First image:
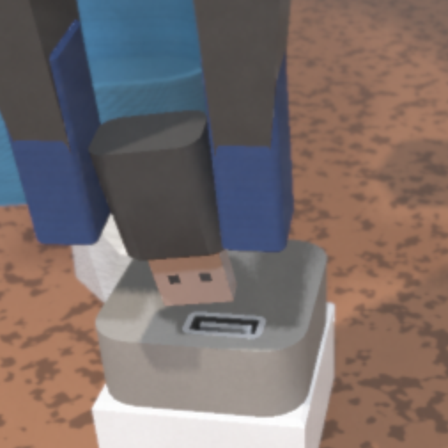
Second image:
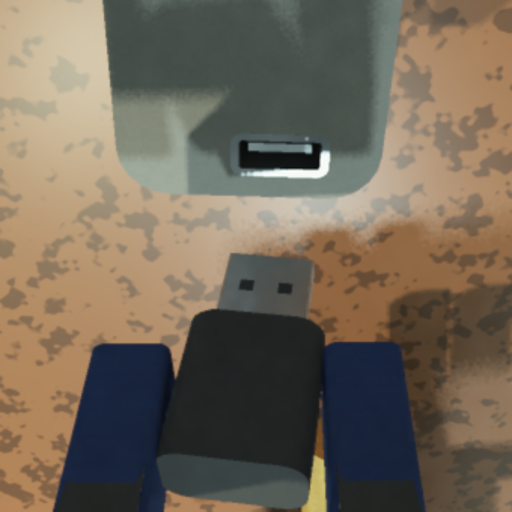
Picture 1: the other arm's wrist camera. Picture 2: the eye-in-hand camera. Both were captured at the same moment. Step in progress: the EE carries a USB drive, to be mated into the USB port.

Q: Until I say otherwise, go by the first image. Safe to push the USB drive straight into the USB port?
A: Not yet. Swing the USB drive's tail end 10° right and 8° away from the camera, pivoting on its leading end. Roll it 3° clockwise, as seen from its tail end. Shift the USB drive 3.7 mm right and 10.0 mm away from the camera. Then slide it straight in.
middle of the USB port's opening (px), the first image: (224, 324)
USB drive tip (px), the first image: (200, 295)
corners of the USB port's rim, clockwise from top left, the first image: (195, 315), (260, 320), (254, 335), (188, 330)
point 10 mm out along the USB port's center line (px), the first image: (220, 278)
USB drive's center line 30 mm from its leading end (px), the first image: (150, 140)
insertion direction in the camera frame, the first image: [0.01, 0.82, 0.57]
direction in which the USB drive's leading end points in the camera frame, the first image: [0.16, 0.71, 0.68]
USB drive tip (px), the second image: (272, 265)
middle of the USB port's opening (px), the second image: (279, 155)
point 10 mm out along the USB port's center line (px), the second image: (279, 193)
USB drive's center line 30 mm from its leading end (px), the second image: (234, 469)
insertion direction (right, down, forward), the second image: [-0.01, -0.52, 0.86]
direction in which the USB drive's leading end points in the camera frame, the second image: [0.12, -0.65, 0.75]
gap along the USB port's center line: 12.8 mm
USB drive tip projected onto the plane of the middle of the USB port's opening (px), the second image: (272, 212)
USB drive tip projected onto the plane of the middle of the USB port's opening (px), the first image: (206, 358)
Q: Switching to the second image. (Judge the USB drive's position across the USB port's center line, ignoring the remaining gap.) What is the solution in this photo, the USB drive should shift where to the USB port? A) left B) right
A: B
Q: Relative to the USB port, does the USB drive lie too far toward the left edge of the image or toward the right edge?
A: It lies too far toward the left edge.
